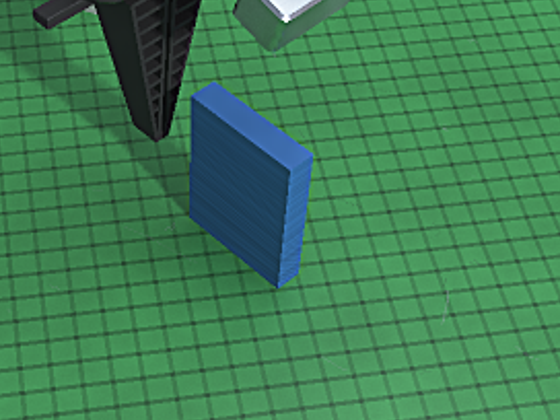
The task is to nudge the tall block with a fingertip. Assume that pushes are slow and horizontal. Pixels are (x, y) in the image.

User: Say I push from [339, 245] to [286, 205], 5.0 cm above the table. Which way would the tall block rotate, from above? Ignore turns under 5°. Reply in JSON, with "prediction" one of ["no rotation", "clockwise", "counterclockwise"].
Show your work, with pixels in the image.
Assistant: In the image, it goes mostly left.
The center of mass is at [246, 188]. Projected to the push's height, it's at [247, 175].
The push's line passes through the center of mass.
Pushing left, through the center of mass, slides it with almost no turn.
Answer: {"prediction": "no rotation"}
